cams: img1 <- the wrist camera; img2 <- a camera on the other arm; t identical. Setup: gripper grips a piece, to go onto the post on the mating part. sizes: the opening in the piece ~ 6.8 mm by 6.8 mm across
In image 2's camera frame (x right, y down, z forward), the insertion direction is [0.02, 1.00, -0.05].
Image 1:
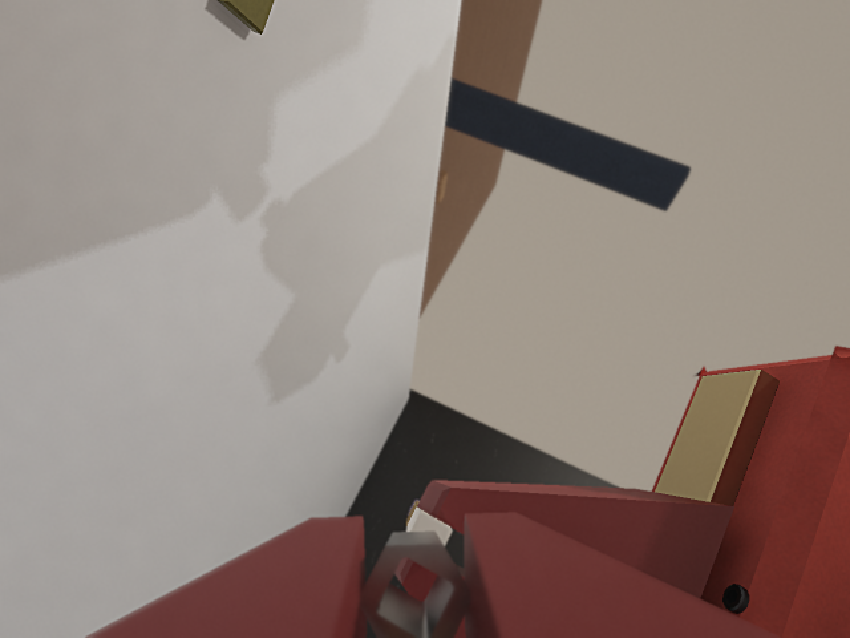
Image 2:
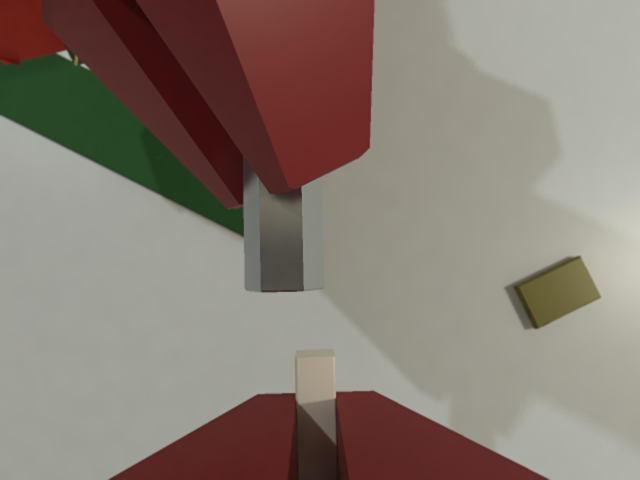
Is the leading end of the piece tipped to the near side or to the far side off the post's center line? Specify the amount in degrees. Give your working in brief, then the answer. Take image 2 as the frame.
If it were straight, the piece would be seen about 87° from end-on
It's seen about 87° from end-on
Its tail end leans 87 - 87 = 0°
Answer: 0 deg
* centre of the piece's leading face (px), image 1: (414, 570)
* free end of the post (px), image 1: (428, 537)
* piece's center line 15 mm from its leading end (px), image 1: (415, 584)
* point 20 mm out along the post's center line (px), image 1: (431, 547)
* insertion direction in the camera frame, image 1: [-0.02, 0.28, 0.96]
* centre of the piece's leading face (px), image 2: (284, 290)
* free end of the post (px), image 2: (314, 353)
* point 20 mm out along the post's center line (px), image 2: (312, 230)
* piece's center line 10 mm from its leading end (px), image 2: (283, 229)
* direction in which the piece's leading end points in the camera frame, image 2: [0.02, 1.00, -0.05]
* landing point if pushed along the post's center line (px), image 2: (285, 353)
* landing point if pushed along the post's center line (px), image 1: (414, 563)
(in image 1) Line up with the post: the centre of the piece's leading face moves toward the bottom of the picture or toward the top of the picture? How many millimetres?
4.1 mm up
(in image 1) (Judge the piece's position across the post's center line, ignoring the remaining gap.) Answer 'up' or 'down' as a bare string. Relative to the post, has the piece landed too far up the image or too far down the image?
down
